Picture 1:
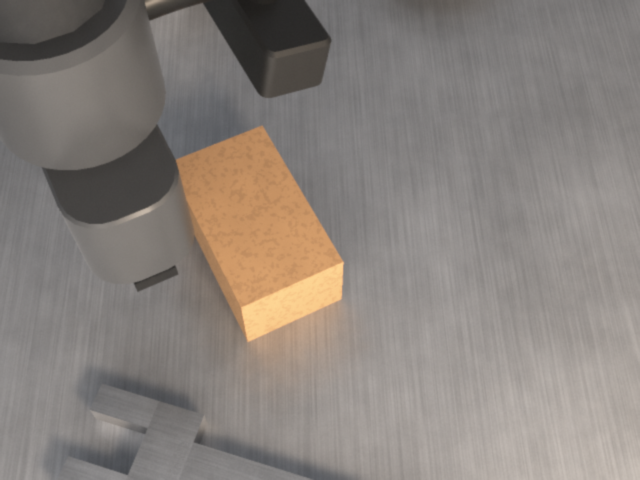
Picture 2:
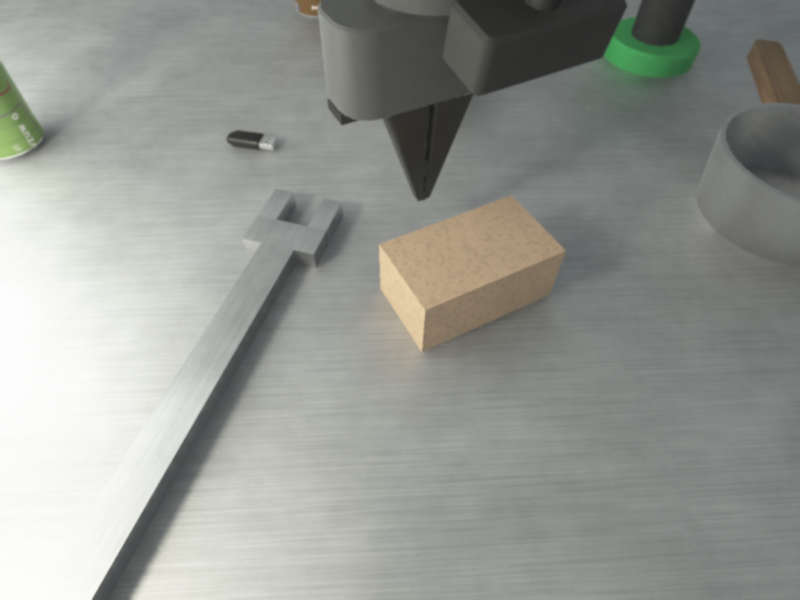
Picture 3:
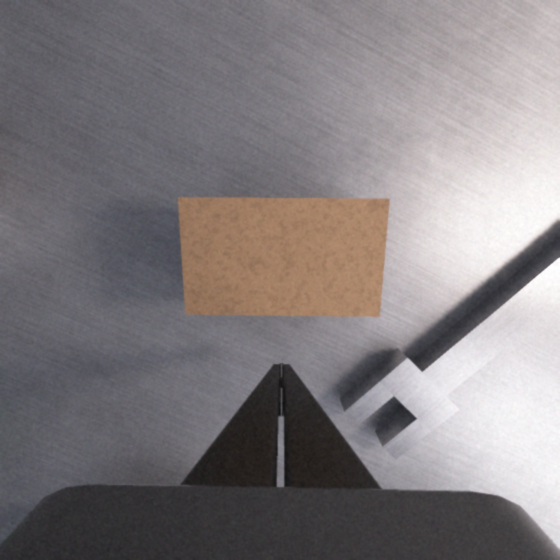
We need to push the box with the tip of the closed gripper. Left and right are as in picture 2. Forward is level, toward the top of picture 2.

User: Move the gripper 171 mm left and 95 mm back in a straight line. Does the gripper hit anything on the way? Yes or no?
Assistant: No
